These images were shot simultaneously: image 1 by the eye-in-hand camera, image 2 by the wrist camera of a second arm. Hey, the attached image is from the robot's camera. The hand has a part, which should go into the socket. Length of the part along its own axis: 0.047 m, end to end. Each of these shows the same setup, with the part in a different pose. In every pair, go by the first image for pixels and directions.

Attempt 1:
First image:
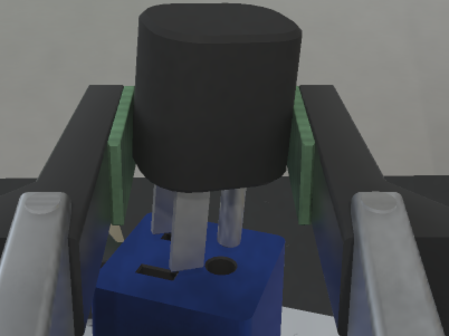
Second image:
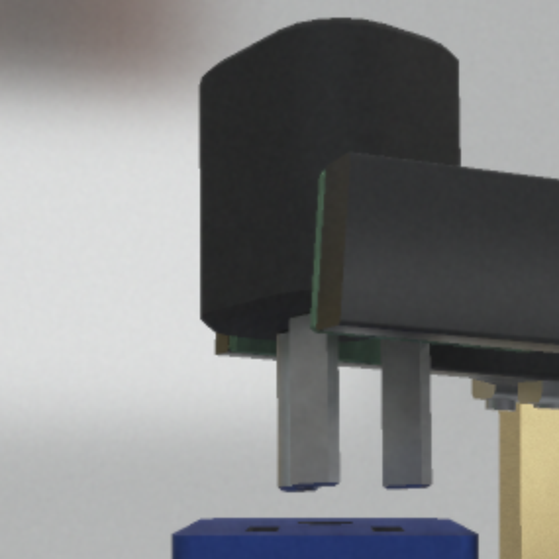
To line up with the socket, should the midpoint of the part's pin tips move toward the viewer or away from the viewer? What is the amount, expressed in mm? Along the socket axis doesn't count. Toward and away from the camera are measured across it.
away, 1.3 mm
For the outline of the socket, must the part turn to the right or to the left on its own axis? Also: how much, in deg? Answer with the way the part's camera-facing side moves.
left, 39 degrees
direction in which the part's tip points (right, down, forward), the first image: [-0.08, 0.96, 0.25]

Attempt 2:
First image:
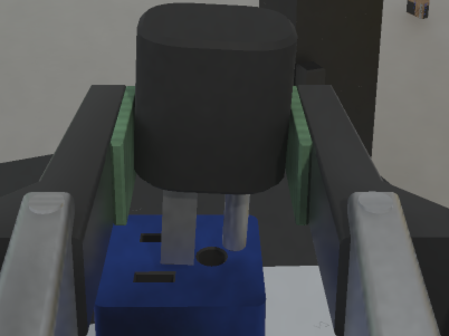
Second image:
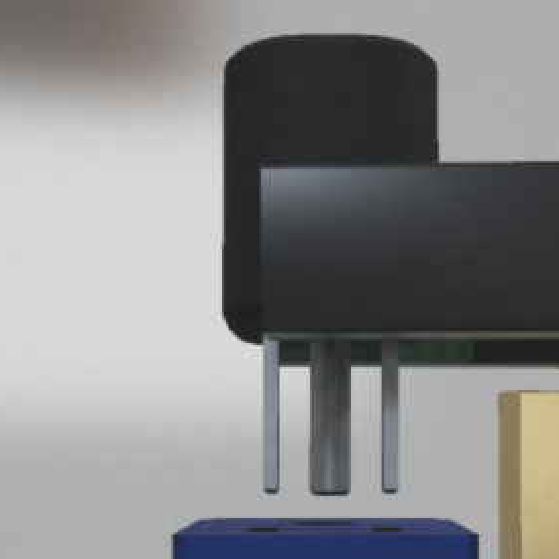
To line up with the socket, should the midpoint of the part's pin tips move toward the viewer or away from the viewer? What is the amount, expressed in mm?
away, 0.7 mm
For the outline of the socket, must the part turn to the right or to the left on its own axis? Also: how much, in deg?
0 degrees
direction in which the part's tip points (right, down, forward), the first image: [-0.06, 0.95, 0.30]

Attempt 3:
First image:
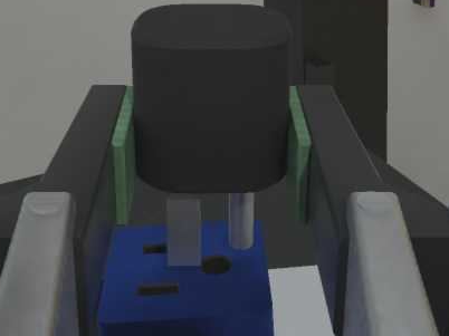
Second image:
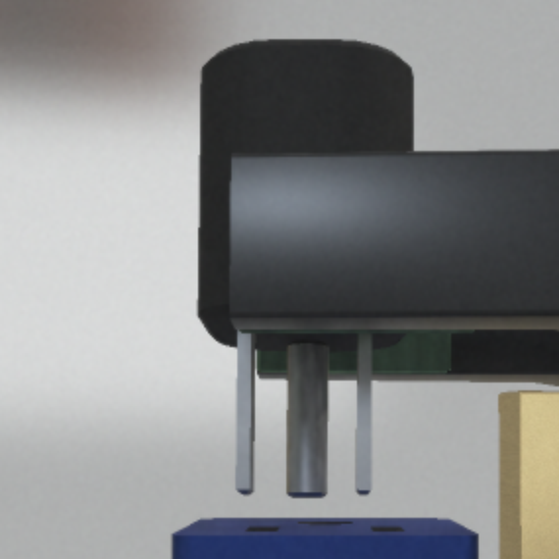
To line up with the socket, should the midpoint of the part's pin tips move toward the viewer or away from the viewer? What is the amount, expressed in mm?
toward, 1.9 mm
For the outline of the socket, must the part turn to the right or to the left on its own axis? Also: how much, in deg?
right, 1 degree
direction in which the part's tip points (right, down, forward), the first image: [0.00, 0.95, 0.30]
